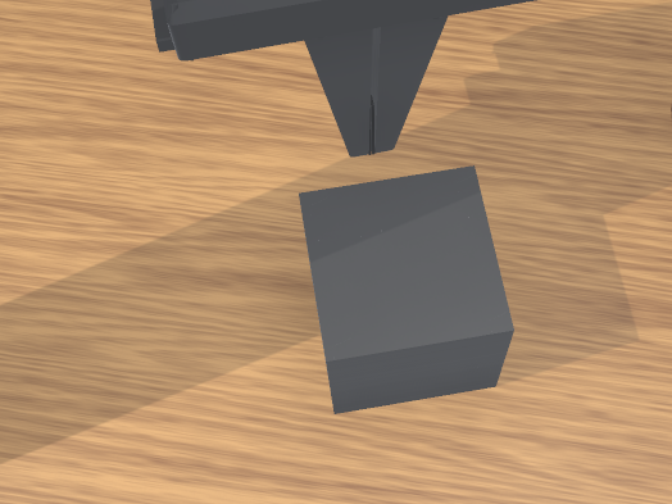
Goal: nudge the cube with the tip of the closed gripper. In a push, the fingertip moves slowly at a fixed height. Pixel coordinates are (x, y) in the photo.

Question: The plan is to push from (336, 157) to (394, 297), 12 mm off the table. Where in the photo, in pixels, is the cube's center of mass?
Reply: (401, 294)

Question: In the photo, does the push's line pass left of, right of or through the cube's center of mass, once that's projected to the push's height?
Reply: Through it

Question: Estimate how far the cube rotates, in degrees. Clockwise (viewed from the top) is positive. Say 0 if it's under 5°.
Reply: 0
